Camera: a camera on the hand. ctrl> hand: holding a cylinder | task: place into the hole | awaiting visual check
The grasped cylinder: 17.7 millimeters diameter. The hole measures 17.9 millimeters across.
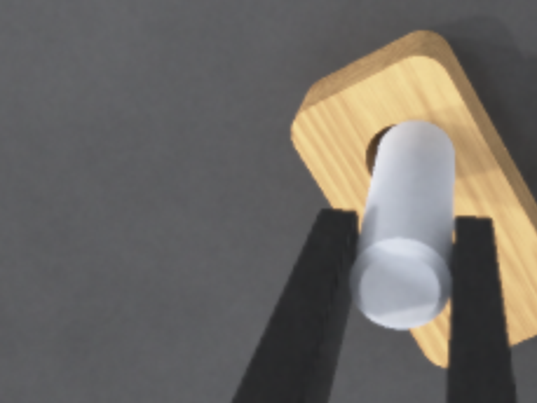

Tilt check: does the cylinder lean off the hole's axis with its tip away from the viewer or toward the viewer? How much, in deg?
away, 1 degree
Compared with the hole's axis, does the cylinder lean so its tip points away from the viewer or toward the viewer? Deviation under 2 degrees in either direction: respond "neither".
neither
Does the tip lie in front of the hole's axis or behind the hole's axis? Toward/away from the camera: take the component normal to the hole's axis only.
in front
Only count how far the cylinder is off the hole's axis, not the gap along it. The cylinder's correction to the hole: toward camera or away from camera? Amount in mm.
Away from camera, 2.2 mm.
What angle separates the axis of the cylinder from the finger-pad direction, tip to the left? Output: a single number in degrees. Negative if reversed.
+1
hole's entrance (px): x=403, y=159
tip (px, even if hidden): x=416, y=153
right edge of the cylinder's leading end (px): x=446, y=157
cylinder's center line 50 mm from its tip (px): x=404, y=253
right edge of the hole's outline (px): x=441, y=165
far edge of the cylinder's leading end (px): x=412, y=180
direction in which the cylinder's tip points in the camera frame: [0.07, -0.34, 0.94]
